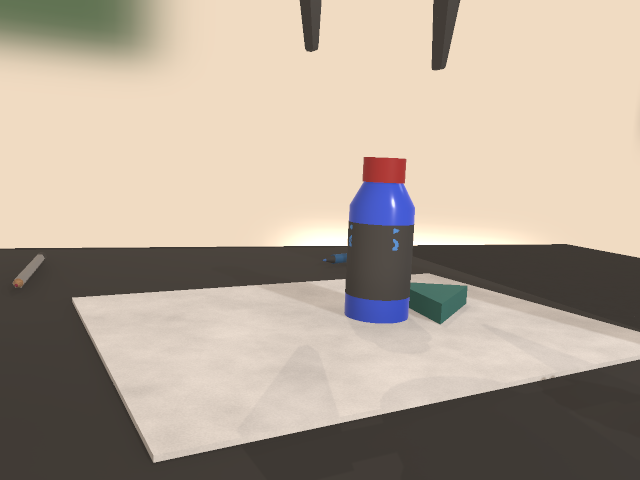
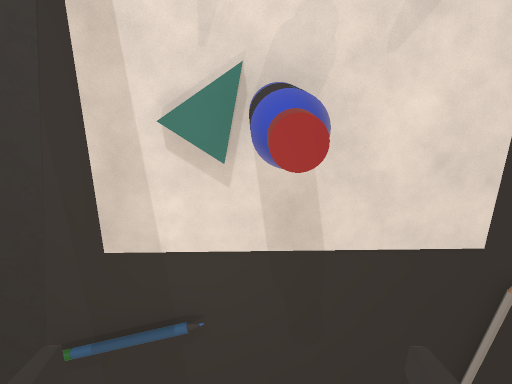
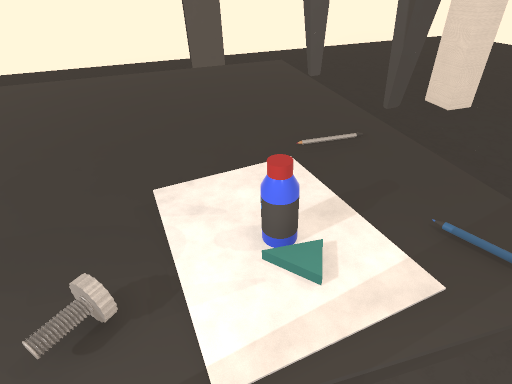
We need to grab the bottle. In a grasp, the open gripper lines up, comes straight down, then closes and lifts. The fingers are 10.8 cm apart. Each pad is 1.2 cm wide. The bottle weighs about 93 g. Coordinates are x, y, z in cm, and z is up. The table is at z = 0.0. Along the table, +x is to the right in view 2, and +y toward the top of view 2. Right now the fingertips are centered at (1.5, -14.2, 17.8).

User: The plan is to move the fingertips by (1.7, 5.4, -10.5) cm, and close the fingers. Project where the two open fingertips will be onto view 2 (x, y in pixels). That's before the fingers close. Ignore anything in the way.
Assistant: (170, 125) and (370, 130)

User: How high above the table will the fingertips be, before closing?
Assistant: 7.3 cm

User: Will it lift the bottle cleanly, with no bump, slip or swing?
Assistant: Yes

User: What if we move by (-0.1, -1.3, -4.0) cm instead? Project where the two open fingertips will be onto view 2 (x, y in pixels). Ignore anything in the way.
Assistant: (112, 308) and (362, 310)

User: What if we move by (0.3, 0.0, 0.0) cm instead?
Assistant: (75, 357) and (417, 357)
